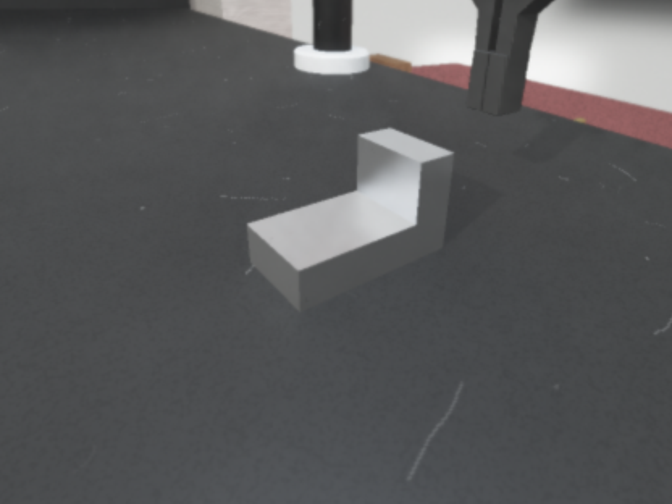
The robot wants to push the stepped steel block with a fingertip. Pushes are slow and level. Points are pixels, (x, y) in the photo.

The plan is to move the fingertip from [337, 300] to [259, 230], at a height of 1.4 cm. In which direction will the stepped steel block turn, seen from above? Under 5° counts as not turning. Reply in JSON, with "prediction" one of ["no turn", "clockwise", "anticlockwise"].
{"prediction": "clockwise"}
